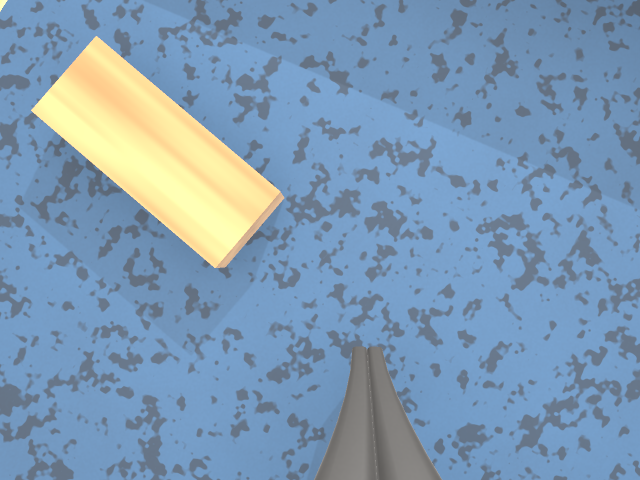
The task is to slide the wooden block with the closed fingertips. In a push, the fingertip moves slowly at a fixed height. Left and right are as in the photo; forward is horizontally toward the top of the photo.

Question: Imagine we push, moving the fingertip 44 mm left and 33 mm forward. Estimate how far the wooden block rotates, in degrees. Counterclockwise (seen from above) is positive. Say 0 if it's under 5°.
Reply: -12

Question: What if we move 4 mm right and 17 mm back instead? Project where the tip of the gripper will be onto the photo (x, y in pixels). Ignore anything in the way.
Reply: [383, 436]

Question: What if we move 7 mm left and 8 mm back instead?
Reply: [335, 394]
